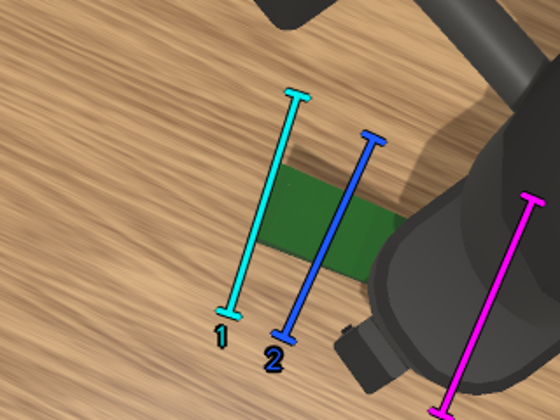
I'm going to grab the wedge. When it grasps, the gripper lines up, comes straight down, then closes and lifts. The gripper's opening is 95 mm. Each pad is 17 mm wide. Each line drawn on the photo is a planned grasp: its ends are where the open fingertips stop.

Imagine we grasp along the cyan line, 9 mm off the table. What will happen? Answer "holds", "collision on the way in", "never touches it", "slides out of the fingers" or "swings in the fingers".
holds
